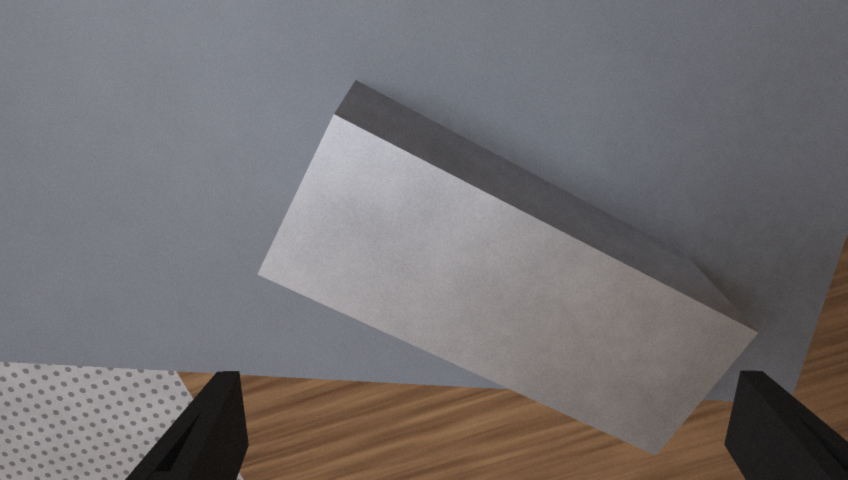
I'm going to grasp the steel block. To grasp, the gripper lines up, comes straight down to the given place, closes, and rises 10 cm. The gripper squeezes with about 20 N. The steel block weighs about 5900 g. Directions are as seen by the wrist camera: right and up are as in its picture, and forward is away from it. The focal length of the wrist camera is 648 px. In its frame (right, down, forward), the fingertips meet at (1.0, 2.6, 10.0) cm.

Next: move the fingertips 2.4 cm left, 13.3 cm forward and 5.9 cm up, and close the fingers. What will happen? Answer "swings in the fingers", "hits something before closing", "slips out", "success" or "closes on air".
slips out

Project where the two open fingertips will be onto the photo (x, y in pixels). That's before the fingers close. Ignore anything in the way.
(279, 146) and (488, 146)

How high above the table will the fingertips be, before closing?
4.8 cm

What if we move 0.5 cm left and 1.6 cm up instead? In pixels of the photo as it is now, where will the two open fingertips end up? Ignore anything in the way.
(215, 305) and (700, 304)

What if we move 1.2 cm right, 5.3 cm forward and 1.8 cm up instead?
(359, 274) and (677, 274)
